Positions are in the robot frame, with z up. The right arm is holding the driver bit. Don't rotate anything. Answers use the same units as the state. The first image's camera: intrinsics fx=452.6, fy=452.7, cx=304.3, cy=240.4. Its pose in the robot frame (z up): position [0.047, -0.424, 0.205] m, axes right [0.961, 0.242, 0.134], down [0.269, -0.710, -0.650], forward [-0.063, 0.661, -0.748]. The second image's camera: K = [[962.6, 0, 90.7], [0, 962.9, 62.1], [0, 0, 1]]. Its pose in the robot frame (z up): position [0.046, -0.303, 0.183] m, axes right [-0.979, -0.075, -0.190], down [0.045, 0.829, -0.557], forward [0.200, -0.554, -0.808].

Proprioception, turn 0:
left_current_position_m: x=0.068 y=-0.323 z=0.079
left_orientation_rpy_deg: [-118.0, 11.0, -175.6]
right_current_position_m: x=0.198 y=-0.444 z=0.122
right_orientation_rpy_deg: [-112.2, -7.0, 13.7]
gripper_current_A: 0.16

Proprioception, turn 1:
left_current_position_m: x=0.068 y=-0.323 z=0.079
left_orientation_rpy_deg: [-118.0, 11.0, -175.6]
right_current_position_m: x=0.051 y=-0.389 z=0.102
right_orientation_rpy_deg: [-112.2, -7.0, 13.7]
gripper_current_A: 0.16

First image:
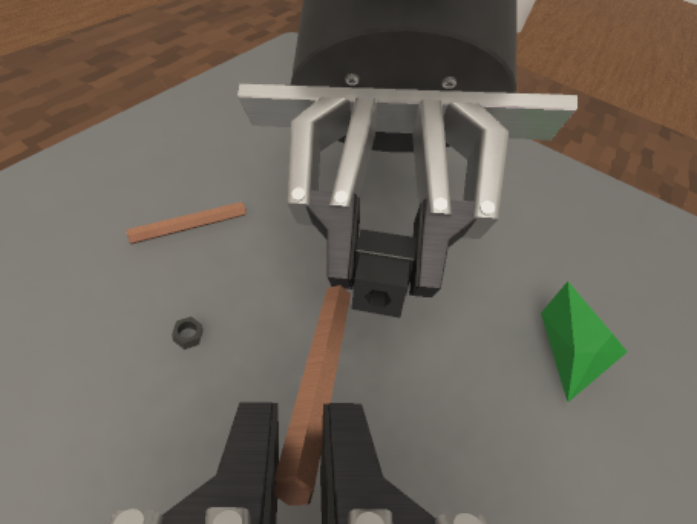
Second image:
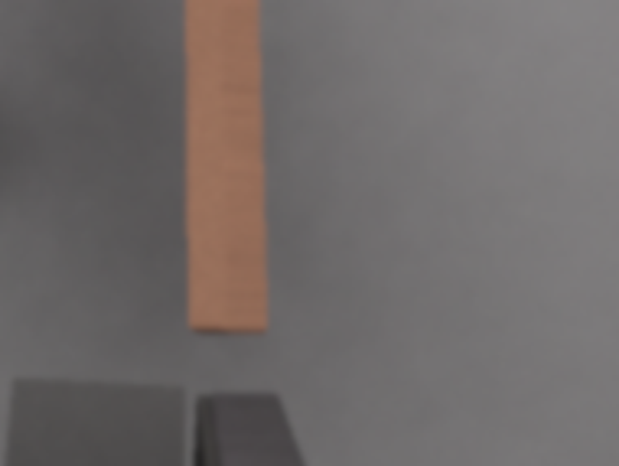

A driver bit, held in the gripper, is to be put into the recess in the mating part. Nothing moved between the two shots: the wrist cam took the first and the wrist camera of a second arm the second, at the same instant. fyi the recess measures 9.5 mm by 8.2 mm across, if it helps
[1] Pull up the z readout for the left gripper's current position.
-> 0.079
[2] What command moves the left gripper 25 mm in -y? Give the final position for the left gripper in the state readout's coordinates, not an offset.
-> x=0.068 y=-0.348 z=0.079
